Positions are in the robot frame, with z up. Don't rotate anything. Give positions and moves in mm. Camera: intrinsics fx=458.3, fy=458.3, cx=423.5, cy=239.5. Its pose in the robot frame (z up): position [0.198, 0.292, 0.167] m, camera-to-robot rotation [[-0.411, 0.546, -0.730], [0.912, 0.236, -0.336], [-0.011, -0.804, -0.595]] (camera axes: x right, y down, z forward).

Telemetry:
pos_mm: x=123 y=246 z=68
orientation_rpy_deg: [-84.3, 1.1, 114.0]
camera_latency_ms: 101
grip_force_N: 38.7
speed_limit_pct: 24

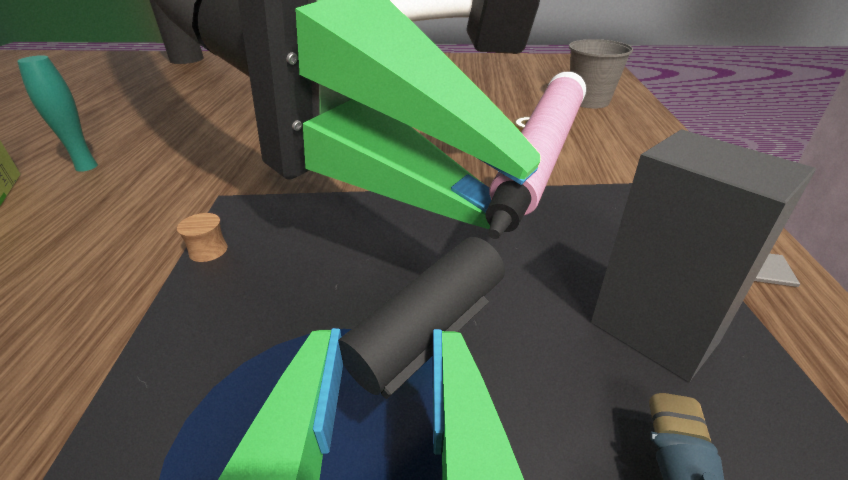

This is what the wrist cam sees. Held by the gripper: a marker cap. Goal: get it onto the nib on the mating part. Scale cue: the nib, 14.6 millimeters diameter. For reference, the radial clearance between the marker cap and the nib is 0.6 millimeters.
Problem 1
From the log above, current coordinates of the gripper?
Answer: x=123 y=246 z=68
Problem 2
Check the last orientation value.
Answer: [-84.3, 1.1, 114.0]
